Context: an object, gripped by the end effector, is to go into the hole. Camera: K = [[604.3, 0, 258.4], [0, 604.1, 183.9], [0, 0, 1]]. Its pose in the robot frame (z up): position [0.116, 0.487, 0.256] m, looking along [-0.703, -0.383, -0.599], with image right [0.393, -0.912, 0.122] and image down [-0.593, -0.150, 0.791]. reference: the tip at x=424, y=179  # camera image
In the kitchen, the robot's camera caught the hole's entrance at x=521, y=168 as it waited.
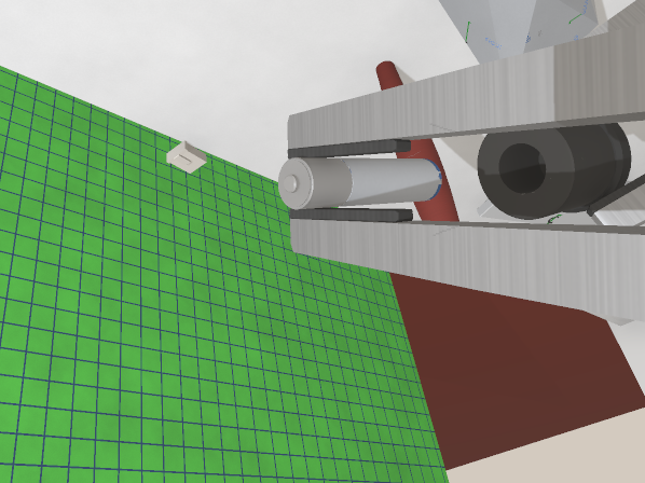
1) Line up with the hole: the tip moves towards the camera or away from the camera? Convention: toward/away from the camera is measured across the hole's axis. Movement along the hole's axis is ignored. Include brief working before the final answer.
Tip at x=424, y=179, hole at x=521, y=168
Gap along the axis ≈ 20.6 mm
Pushed straight in, it lands at x=475, y=170
Its miss has a component of 45.4 px away from the camera
Scale that way ≈ 3.45 px/mm
Offset = 45.4 / 3.45 = 13.2 mm
=> towards
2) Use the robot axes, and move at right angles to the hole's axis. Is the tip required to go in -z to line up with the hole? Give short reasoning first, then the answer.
Move down in the image ≈ 2.0 mm, along [-0.47, -0.30, 0.83]
Move away from the camera ≈ -13.2 mm, along [-0.88, 0.16, -0.44]
z: 2.0 × 0.83 + -13.2 × -0.44 = 7.5 mm
=> no
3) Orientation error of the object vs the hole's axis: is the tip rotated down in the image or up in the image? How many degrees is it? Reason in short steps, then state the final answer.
Tip at x=424, y=179
30 mm back along its center line: x=341, y=182
If it were straight, that would be at x=334, y=197
The difference has a component of 13.1 px up in the image
At about 4.59 px/mm, that's 13.1 / 4.59 = 2.9 mm
Its rear end leans asin(2.9 / 30) = 6° that way, so its tip points down in the image
=> 6 deg down
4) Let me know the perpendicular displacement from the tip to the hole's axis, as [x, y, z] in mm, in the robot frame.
[10.7, -2.7, 7.4]
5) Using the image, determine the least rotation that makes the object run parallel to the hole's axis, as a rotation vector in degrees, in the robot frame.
[2, -3, 7]
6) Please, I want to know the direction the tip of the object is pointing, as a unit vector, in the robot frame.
[-0.13, -0.94, -0.30]
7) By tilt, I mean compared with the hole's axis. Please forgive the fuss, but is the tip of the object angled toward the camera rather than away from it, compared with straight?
No
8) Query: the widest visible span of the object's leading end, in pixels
41
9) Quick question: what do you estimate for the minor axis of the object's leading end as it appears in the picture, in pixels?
34
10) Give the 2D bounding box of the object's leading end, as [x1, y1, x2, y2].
[407, 159, 442, 200]
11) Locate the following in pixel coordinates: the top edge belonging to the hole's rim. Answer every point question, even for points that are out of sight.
x=516, y=143
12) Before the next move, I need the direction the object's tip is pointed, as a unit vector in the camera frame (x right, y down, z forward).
[0.77, -0.02, 0.63]
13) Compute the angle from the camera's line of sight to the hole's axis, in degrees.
32
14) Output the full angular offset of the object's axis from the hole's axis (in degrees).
8
